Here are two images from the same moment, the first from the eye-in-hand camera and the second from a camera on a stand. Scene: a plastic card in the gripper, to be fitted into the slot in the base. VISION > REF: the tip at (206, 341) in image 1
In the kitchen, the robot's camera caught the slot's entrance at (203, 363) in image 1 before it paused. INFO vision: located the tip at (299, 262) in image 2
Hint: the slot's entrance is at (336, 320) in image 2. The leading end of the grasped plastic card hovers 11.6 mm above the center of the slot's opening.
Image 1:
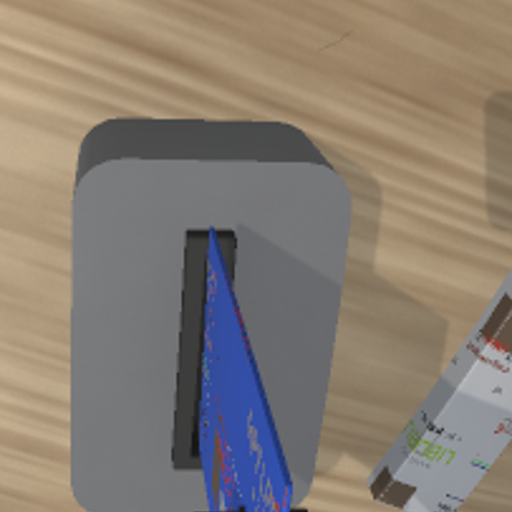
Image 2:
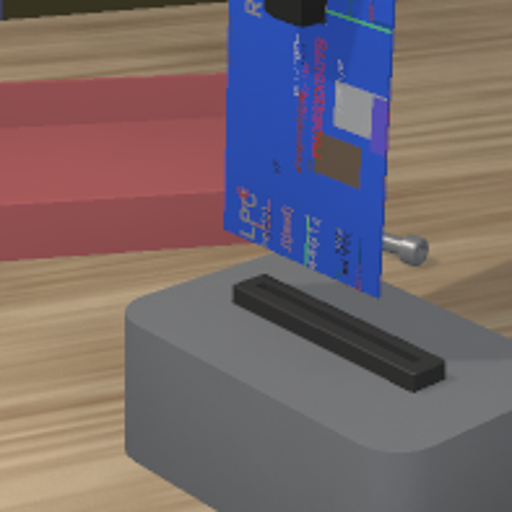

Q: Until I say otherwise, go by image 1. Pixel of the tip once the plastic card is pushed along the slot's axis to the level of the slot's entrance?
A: (201, 317)

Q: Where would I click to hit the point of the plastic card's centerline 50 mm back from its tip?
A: (235, 481)

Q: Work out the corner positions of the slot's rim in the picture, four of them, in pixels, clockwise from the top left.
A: (205, 254), (217, 255), (201, 457), (190, 457)

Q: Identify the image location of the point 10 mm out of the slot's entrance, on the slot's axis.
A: (207, 385)

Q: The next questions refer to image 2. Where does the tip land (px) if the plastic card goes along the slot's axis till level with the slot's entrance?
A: (297, 306)

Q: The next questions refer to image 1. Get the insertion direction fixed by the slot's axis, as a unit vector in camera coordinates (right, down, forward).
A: [0.00, -0.29, 0.96]

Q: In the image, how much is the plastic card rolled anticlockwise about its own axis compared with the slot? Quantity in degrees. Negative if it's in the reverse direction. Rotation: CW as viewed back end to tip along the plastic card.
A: 1

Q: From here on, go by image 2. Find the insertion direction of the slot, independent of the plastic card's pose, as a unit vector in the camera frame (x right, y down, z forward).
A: [-0.07, 0.93, 0.35]

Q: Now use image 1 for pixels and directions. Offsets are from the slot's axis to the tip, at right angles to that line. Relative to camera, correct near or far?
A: Far

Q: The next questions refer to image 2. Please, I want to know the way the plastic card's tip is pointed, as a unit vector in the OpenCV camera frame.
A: [-0.07, 0.93, 0.35]

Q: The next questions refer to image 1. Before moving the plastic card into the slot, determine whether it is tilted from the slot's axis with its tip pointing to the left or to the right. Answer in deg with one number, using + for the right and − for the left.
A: 0

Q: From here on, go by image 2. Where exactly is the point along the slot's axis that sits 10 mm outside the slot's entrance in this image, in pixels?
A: (337, 283)

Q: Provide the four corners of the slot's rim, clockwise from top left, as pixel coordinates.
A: (255, 285), (263, 282), (422, 359), (414, 362)
